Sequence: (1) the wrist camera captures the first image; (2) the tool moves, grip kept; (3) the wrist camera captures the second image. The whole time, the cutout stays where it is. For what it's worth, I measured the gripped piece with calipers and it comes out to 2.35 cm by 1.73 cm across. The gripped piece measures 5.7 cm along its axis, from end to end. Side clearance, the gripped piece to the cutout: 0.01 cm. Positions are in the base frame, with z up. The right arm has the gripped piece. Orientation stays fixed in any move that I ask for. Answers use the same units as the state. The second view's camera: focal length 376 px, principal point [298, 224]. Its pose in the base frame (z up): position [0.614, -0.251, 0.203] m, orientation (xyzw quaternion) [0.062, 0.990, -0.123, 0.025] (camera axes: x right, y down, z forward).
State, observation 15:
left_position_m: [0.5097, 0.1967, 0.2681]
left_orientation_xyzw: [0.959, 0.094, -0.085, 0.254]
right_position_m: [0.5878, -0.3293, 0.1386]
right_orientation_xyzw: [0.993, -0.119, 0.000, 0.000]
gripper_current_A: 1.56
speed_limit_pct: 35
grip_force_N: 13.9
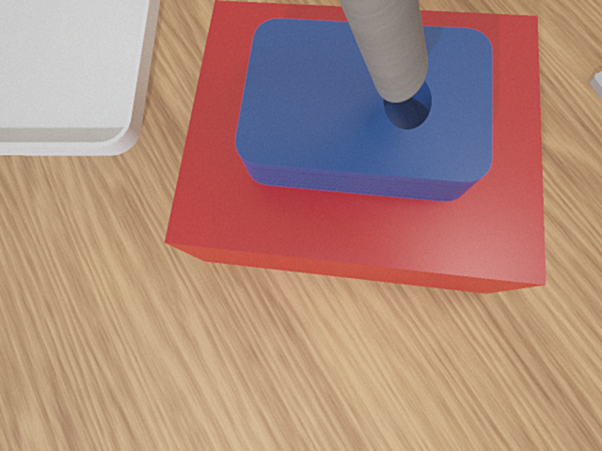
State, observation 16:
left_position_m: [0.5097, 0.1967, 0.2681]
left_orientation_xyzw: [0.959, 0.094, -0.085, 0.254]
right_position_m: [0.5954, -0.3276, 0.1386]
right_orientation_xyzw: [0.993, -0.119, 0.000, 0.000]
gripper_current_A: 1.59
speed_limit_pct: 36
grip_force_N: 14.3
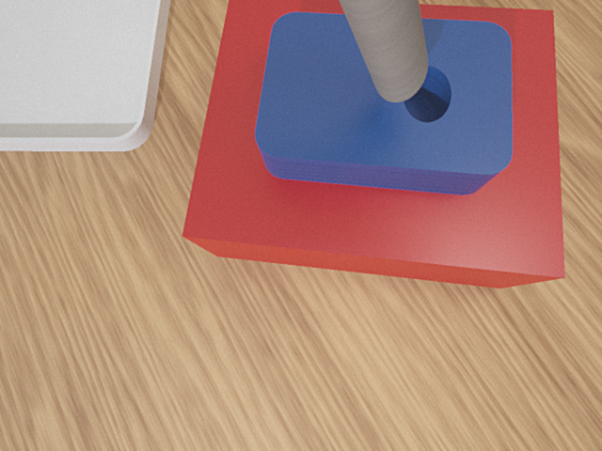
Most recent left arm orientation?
[0.959, 0.094, -0.085, 0.254]

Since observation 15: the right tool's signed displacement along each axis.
[0.0076, 0.0017, 0.0000]
